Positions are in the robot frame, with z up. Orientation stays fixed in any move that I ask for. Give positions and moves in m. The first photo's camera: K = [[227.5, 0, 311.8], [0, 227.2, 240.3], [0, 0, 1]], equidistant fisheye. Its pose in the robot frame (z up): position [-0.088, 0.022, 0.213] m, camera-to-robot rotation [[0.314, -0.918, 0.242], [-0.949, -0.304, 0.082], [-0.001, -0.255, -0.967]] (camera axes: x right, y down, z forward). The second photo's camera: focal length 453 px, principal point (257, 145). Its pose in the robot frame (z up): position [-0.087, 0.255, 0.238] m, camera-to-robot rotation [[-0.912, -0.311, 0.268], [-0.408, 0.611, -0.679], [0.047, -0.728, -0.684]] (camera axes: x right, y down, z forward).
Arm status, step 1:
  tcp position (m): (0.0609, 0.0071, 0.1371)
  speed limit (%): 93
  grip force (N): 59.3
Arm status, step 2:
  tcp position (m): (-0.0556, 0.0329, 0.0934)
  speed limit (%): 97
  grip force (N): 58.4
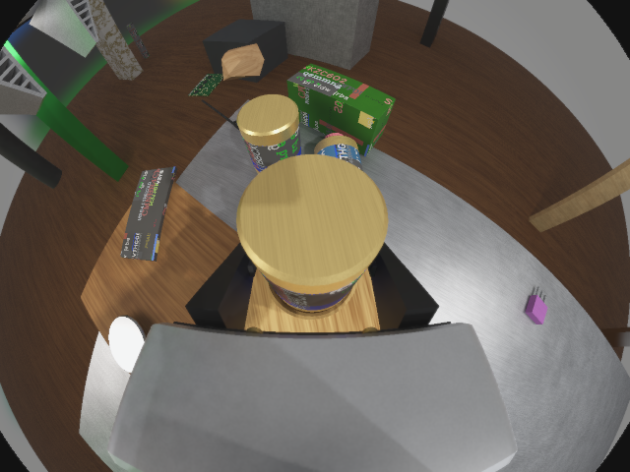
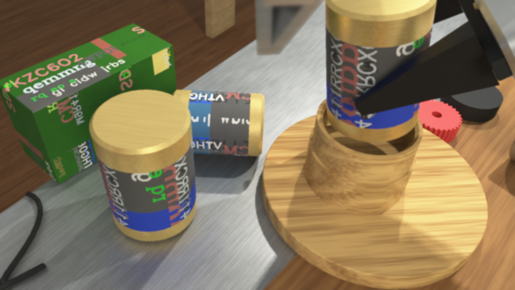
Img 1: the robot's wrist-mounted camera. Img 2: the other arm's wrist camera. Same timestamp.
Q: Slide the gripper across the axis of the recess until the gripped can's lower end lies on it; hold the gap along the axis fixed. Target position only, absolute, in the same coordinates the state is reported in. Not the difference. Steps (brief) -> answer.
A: Now at (-0.0556, 0.0329, 0.0934)
Move by (0.0002, 0.0009, 0.0000)
x: -0.0556 + 0.0002 = -0.0554
y: 0.0329 + 0.0009 = 0.0338
z: 0.0934 + 0.0000 = 0.0934
Final answer: (-0.0554, 0.0338, 0.0934)

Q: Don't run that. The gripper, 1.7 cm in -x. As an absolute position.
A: (-0.0726, 0.0329, 0.0934)

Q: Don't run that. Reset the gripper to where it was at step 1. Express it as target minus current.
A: (0.1165, -0.0258, 0.0437)
